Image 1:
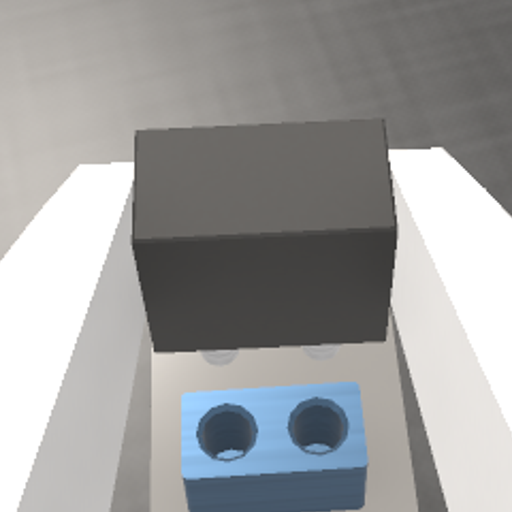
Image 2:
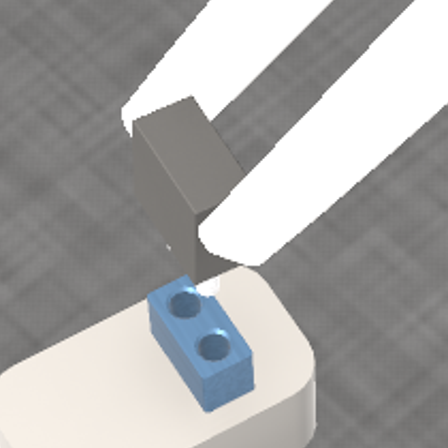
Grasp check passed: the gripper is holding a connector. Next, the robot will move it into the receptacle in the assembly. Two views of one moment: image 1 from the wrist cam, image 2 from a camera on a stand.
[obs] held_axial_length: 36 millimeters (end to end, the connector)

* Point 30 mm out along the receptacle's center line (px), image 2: (192, 241)
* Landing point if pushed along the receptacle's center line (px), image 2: (198, 323)
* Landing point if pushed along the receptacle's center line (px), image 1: (274, 427)
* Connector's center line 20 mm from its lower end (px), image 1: (266, 261)
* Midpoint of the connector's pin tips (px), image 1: (270, 345)
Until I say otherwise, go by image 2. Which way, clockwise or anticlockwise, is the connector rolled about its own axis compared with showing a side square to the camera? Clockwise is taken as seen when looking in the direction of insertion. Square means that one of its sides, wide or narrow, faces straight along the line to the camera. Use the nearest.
Anticlockwise
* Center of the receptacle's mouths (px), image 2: (199, 324)
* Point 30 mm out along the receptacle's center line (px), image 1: (267, 310)
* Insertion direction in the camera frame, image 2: [0.01, 0.47, 0.88]
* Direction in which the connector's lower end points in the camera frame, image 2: [-0.04, 0.50, 0.87]
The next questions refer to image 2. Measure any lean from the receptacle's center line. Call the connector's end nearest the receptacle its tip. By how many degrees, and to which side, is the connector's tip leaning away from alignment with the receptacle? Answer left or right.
3 degrees, left
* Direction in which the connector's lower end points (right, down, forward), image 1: [0.01, 0.63, 0.77]
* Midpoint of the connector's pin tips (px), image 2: (193, 264)
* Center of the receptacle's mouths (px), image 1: (272, 429)
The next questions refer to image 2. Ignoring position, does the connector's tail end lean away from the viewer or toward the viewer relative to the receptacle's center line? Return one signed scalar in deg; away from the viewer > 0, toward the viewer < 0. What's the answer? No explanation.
1
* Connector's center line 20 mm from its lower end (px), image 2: (193, 204)
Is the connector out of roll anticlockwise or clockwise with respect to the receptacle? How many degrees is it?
1° clockwise
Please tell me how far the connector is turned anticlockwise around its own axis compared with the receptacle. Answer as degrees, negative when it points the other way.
-1
